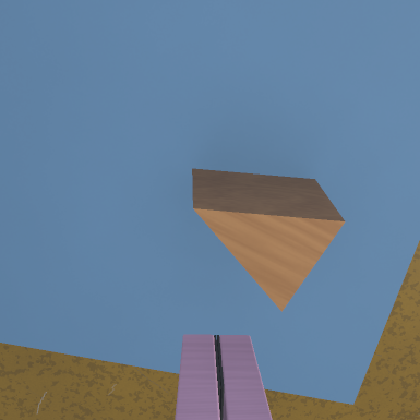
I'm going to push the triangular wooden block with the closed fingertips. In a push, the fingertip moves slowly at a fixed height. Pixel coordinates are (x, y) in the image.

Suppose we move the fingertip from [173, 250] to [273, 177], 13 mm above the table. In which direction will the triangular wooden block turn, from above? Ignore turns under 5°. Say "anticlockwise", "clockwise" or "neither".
clockwise
